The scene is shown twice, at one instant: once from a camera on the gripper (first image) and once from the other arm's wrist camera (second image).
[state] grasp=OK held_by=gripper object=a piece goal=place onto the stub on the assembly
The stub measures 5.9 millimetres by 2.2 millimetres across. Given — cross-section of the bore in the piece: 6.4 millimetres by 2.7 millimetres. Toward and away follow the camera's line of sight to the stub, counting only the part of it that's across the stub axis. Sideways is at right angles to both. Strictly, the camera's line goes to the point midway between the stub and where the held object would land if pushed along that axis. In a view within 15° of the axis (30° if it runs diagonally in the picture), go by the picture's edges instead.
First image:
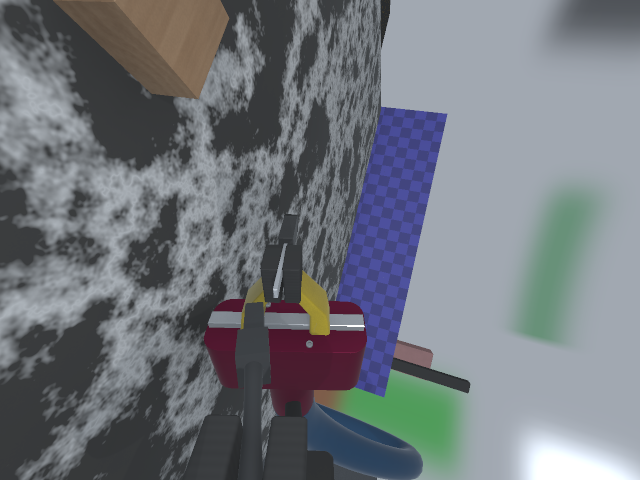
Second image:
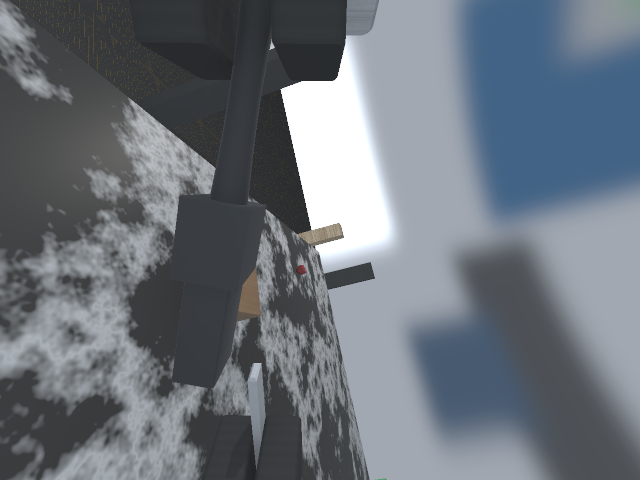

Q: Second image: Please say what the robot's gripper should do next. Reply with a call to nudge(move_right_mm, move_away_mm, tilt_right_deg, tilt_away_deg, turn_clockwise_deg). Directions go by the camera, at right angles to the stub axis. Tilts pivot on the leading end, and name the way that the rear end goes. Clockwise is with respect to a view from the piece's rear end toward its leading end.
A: nudge(11.1, 2.4, -14, -4, 0)
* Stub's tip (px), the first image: (275, 294)
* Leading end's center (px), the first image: (255, 312)
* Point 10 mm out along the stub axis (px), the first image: (272, 307)
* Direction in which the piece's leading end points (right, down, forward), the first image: [-0.20, -0.34, 0.92]
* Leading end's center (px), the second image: (203, 367)
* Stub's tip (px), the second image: (254, 370)
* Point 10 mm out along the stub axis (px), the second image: (251, 337)
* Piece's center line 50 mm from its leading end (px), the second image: (239, 135)
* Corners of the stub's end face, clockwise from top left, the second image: (254, 362), (258, 362), (254, 377), (250, 377)
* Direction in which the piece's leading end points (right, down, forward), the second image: [-0.21, 0.96, 0.18]
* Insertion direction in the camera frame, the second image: [-0.01, 0.94, 0.33]
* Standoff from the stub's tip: 6.9 mm
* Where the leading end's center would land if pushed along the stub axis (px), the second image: (207, 390)
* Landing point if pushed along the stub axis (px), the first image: (257, 303)
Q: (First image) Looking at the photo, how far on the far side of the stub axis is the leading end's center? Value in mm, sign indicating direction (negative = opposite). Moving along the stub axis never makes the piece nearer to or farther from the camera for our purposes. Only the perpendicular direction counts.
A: +8.5
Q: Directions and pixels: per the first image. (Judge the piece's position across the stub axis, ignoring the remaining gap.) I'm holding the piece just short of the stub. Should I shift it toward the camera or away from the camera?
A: I should shift it toward the camera.
